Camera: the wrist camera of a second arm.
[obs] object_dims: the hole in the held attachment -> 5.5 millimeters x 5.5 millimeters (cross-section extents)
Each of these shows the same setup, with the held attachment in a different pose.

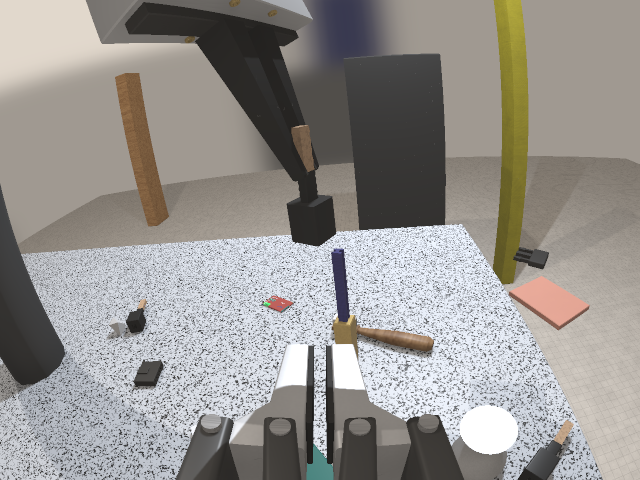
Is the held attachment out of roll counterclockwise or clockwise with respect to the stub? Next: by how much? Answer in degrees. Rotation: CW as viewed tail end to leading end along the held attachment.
Clockwise, 14.4°
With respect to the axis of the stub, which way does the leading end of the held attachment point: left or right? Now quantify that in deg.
0.0°
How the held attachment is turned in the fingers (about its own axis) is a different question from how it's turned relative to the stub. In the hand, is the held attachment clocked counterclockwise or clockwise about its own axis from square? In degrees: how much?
Clockwise, 14.4°
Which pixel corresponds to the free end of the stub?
(337, 250)
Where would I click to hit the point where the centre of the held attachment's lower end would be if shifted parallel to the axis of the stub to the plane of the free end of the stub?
(316, 249)

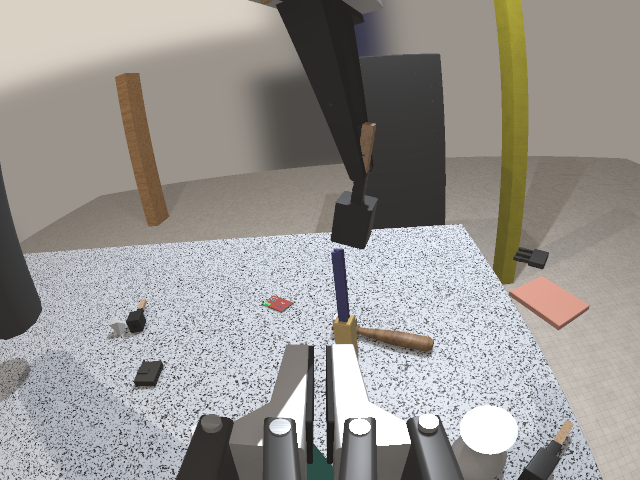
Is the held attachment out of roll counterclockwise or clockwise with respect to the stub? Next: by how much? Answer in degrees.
Counterclockwise, 1.7°
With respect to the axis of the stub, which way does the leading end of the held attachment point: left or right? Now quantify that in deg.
Left, 12.7°
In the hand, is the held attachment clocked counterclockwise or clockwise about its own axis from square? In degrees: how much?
Counterclockwise, 1.7°
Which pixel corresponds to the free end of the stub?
(337, 250)
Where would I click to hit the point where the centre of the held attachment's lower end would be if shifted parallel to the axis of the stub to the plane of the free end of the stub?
(352, 251)

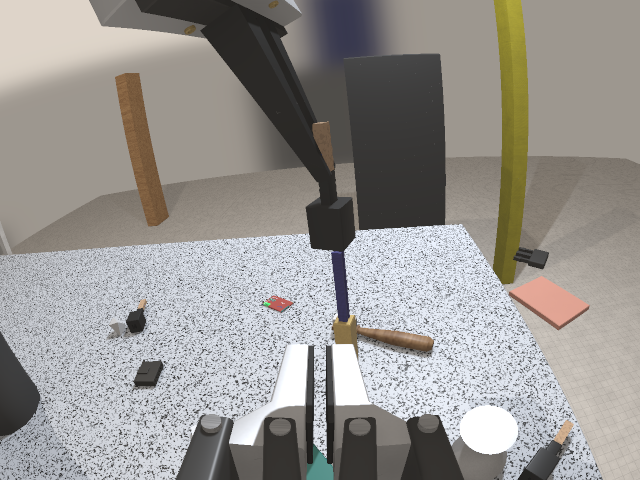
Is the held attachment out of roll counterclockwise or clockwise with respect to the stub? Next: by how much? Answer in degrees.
Clockwise, 4.4°
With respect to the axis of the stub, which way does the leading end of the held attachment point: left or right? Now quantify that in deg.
Left, 0.2°
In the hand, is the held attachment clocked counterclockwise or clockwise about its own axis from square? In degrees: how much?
Clockwise, 15.1°
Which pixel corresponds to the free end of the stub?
(337, 250)
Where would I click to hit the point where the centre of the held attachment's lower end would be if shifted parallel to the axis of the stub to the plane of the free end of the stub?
(335, 258)

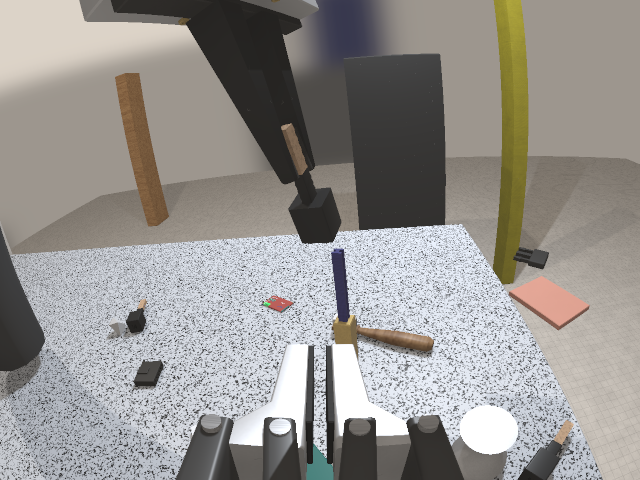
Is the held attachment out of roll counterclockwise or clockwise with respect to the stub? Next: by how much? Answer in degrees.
0.0°
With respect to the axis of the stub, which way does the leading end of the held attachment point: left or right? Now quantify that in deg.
Right, 10.6°
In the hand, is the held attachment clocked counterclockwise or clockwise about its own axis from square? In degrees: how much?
Clockwise, 0.7°
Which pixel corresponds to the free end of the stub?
(337, 250)
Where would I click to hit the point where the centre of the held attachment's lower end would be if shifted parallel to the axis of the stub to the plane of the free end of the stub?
(324, 251)

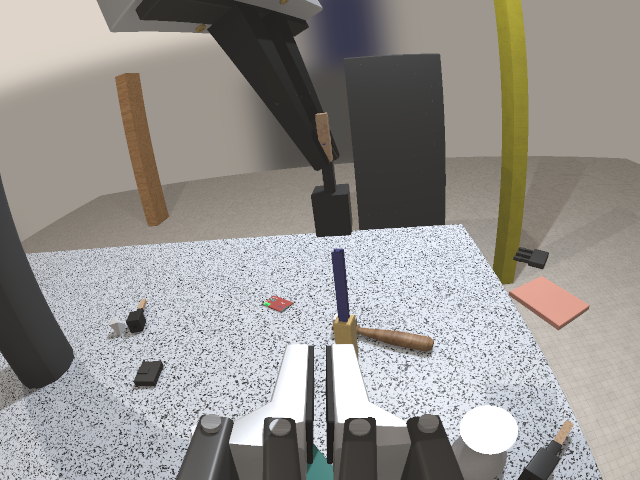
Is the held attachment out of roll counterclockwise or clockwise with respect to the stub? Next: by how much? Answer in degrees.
Counterclockwise, 13.7°
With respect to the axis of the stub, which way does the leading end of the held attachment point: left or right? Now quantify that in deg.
Right, 0.4°
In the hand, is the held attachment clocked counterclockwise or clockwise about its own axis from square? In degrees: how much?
Counterclockwise, 13.7°
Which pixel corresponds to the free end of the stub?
(337, 250)
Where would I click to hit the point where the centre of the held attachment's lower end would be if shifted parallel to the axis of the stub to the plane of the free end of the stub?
(337, 250)

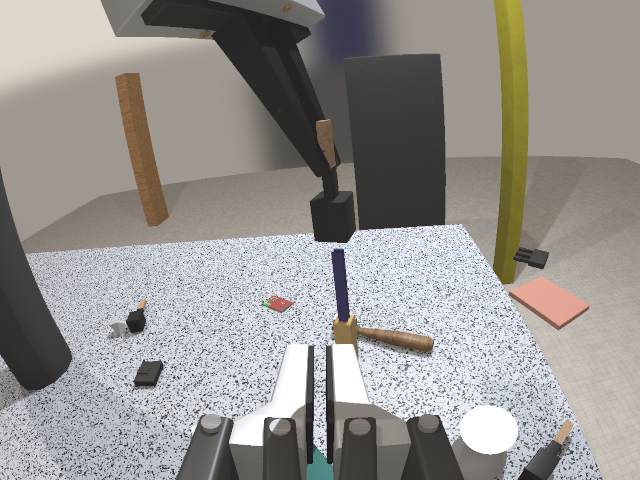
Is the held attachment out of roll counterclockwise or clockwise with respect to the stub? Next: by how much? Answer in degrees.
0.0°
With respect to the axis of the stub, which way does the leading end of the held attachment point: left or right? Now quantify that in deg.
0.0°
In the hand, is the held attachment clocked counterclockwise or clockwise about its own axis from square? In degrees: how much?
0.0°
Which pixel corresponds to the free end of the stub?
(337, 250)
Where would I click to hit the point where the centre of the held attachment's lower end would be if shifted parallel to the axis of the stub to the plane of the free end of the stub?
(337, 250)

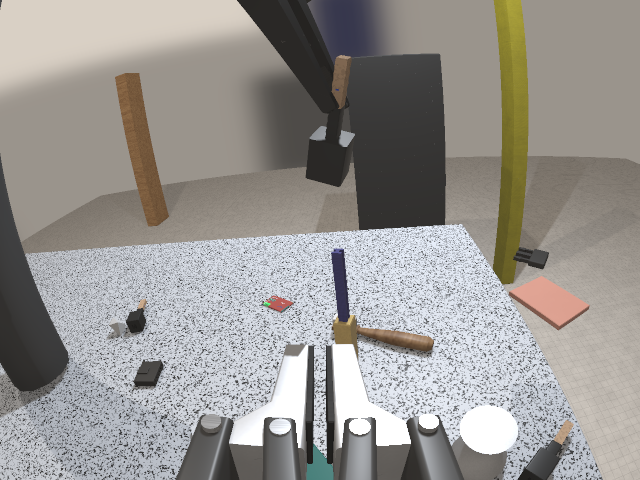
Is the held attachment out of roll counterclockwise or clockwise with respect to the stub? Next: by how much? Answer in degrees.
Counterclockwise, 1.8°
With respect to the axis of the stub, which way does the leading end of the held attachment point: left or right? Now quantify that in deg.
Left, 12.3°
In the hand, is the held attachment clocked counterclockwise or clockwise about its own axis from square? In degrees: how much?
Counterclockwise, 5.4°
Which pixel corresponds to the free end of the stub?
(337, 250)
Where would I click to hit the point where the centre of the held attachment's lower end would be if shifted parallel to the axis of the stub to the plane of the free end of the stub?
(335, 248)

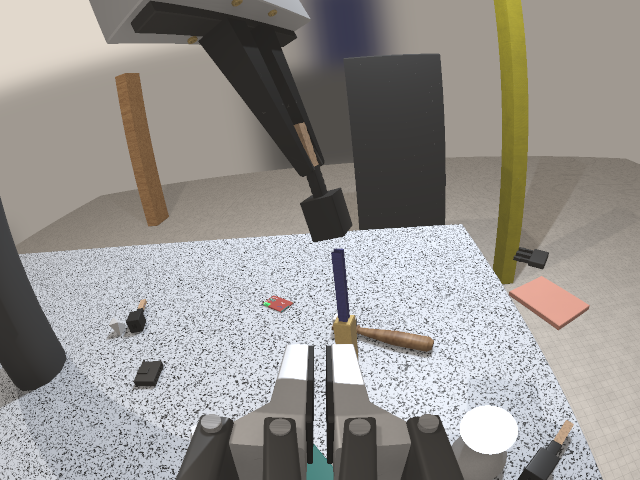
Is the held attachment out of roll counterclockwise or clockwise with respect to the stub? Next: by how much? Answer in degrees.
Counterclockwise, 1.3°
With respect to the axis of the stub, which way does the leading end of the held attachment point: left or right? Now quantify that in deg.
Right, 11.5°
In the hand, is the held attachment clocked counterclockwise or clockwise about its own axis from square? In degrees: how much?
Counterclockwise, 0.4°
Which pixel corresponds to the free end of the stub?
(337, 250)
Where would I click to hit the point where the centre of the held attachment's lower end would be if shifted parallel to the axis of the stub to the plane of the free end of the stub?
(335, 250)
